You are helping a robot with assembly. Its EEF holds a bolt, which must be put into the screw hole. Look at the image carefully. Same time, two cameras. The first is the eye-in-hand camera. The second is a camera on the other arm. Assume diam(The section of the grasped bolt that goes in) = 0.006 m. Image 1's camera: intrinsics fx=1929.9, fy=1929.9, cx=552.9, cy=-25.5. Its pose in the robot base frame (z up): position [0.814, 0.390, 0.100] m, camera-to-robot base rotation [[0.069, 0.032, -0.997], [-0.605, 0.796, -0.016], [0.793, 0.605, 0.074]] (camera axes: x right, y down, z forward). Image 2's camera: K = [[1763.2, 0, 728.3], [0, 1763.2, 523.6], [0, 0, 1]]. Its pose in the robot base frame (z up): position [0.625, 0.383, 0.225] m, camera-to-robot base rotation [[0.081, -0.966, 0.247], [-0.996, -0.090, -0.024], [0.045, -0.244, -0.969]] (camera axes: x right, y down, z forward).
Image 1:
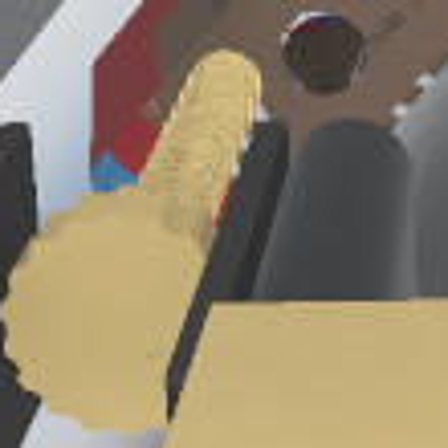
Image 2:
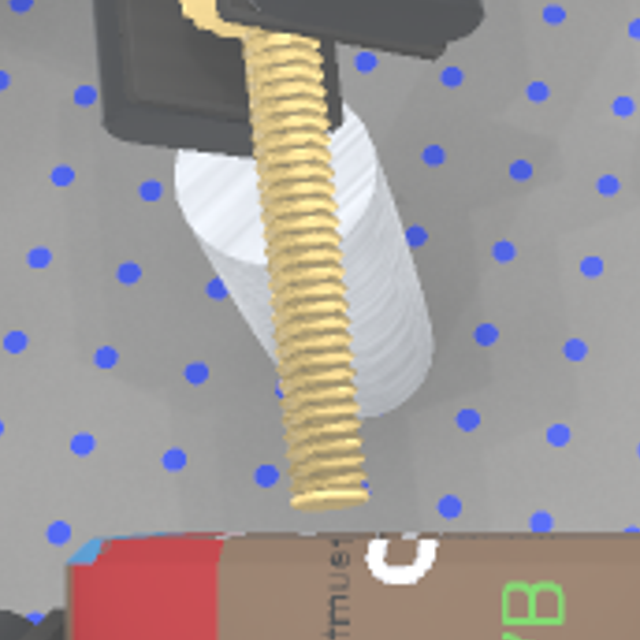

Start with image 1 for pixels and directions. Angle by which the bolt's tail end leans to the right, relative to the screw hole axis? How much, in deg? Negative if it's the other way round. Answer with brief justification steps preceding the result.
Tip at (226, 83)
30 mm back along its center line: (162, 231)
If it were straight, that would be at (255, 227)
The difference has a component of 90.7 px to the left
At about 15.39 px/mm, that's 90.7 / 15.39 = 5.9 mm
Its tail end leans asin(5.9 / 30) = 11° that way, so its tip points to the right
Answer: -11

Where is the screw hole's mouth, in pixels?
(324, 55)

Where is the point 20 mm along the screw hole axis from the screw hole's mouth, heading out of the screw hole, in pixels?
(355, 138)

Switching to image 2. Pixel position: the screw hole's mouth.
(401, 535)

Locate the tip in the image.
(330, 504)

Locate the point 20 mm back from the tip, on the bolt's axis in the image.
(303, 246)

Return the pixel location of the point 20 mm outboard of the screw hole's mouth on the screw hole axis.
(400, 255)

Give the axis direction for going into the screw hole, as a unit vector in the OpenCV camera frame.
[0.00, 1.00, 0.03]

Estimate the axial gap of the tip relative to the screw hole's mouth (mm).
2.1

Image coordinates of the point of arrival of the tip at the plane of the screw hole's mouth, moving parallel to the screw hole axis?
(330, 533)

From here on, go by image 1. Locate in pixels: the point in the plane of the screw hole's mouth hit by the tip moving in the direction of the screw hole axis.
(224, 75)
